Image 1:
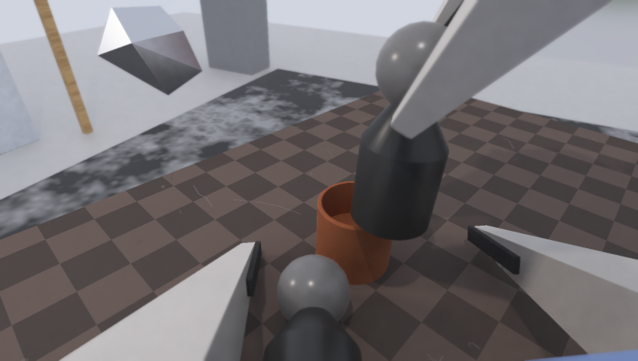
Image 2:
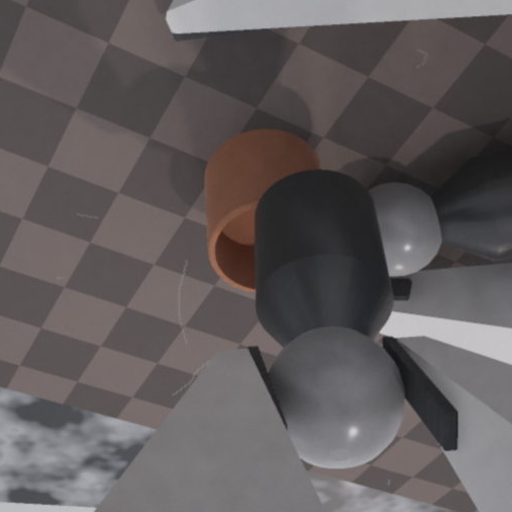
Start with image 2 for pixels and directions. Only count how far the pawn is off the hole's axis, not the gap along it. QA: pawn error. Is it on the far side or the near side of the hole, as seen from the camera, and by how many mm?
Near side, 9.4 mm
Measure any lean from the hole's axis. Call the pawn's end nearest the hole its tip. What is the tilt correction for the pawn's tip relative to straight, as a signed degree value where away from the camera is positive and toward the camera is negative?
-2.2°
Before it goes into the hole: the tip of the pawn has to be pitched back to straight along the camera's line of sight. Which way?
Toward the lens
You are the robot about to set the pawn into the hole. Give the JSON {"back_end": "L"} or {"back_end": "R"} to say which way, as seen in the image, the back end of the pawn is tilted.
{"back_end": "L"}
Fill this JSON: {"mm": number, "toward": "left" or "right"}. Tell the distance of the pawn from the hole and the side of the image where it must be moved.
{"mm": 9.7, "toward": "left"}
